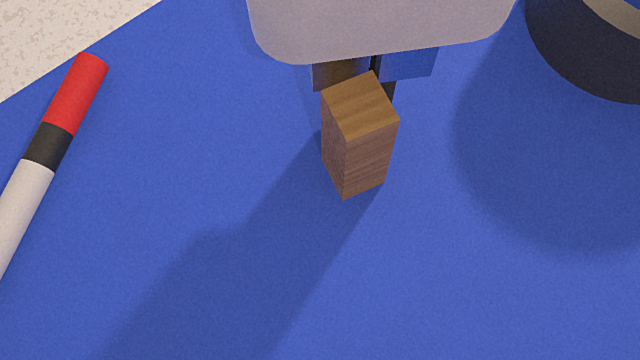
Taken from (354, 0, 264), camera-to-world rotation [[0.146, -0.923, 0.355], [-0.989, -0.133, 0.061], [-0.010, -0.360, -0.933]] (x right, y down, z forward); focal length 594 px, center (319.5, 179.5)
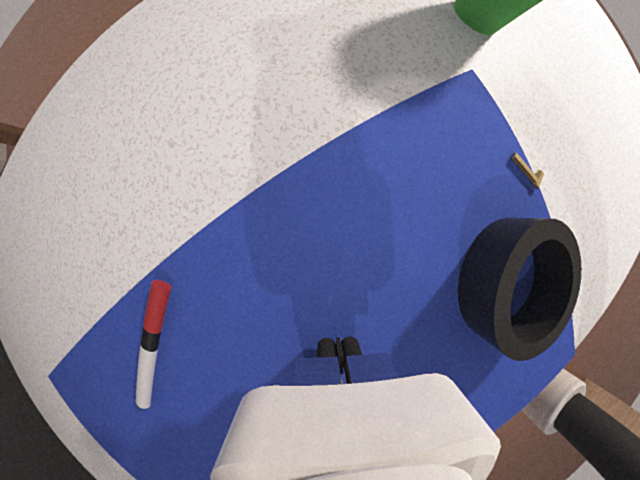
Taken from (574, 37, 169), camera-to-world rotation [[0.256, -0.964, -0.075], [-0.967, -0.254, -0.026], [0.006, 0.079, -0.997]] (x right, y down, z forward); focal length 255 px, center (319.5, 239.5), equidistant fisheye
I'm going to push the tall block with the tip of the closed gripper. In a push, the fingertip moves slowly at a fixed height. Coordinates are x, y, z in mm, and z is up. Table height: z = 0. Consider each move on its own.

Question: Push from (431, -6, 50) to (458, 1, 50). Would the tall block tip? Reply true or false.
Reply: true

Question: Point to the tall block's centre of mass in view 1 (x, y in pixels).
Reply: (355, 141)

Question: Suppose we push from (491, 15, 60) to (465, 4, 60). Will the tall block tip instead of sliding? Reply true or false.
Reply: true
